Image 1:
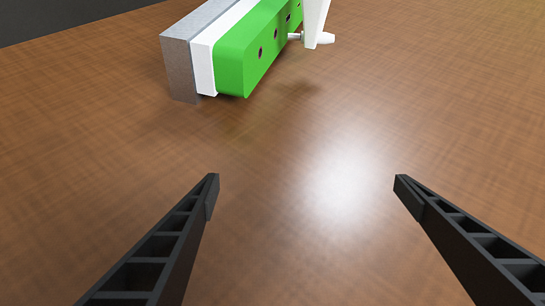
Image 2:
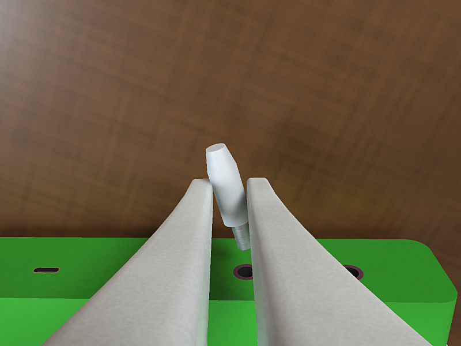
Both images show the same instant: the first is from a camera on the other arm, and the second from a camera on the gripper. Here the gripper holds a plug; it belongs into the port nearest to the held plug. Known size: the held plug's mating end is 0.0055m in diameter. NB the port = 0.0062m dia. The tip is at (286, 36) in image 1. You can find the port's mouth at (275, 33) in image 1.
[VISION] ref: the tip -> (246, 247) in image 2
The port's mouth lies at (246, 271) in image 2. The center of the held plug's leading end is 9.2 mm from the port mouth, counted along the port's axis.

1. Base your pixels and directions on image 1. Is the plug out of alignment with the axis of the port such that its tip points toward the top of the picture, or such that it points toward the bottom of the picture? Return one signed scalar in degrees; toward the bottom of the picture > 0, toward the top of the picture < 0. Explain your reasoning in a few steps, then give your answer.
Tip at (286, 36)
30 mm back along its center line: (325, 38)
If it were straight, that would be at (324, 43)
The difference has a component of 4.7 px toward the top of the picture
At about 1.4 px/mm, that's 4.7 / 1.4 = 3.4 mm
Its back end leans asin(3.4 / 30) = 7° that way, so its tip points toward the bottom of the picture
=> 7
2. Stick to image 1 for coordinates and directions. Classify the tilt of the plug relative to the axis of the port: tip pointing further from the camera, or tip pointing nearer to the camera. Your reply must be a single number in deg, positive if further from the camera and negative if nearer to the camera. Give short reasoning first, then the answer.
If it were straight, the plug would be seen about 76° from end-on
It's seen about 89° from end-on
Its back end leans 89 - 76 = 13° further from the camera, so its tip points nearer to the camera
=> -13
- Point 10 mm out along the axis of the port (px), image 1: (287, 35)
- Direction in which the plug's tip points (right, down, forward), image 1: [-1.00, -0.06, 0.03]
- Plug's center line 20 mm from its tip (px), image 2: (230, 194)
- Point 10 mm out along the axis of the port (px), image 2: (246, 246)
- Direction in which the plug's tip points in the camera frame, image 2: [0.27, 0.89, 0.38]
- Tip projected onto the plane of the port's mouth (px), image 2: (246, 270)
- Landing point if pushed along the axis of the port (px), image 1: (275, 34)
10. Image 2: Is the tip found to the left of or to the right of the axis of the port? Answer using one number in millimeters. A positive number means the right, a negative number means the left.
0.0
